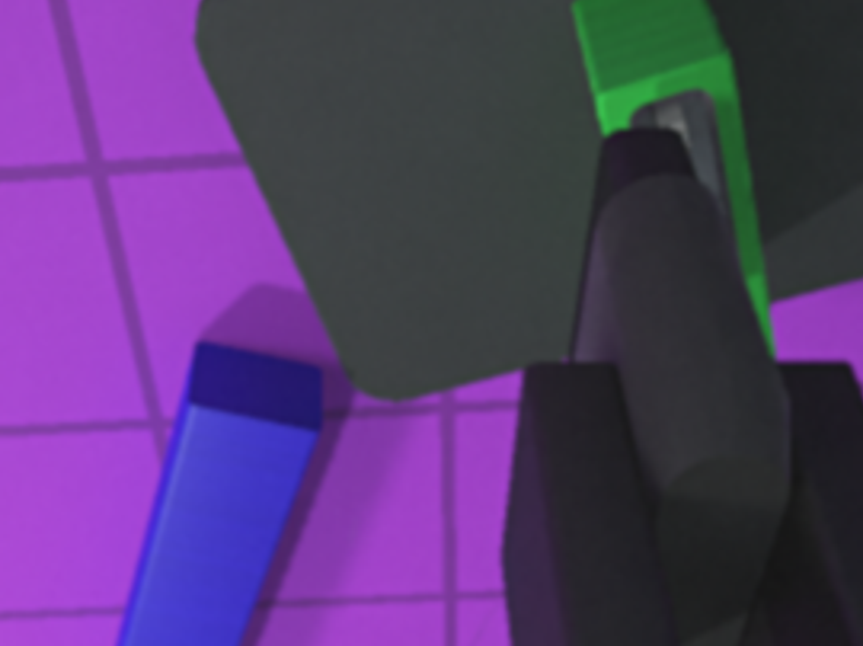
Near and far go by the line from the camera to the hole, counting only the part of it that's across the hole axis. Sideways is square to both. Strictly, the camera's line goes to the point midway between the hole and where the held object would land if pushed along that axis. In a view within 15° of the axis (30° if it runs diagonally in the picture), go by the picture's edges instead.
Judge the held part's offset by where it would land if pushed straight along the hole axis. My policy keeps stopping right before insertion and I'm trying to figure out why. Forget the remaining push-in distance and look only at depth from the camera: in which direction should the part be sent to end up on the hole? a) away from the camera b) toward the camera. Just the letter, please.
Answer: a
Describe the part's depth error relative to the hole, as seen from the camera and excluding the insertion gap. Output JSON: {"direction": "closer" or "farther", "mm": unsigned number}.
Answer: {"direction": "closer", "mm": 4}
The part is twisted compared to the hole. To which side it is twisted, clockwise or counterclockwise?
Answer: Clockwise
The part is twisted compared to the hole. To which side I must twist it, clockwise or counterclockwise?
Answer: Counterclockwise
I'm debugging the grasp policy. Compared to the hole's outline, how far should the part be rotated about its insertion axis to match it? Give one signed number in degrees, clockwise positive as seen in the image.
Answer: -19°
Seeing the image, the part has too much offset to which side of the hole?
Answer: The left
